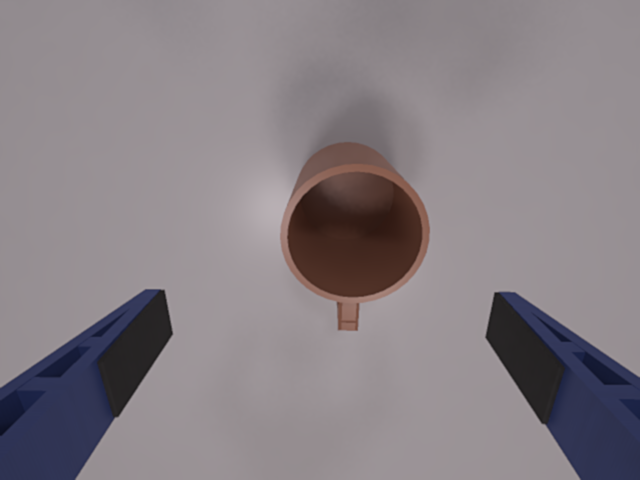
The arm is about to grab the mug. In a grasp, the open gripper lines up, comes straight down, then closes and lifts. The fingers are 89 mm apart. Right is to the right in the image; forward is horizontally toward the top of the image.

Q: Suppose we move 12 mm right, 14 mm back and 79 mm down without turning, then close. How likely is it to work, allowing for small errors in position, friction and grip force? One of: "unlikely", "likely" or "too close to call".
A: too close to call

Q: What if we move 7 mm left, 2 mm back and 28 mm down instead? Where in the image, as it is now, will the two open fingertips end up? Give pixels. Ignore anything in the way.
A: [183, 273] and [433, 275]

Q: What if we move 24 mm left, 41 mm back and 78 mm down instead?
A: [197, 295] and [366, 296]

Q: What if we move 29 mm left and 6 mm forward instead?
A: [62, 293] and [385, 295]

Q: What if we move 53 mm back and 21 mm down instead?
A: [213, 397] and [441, 400]
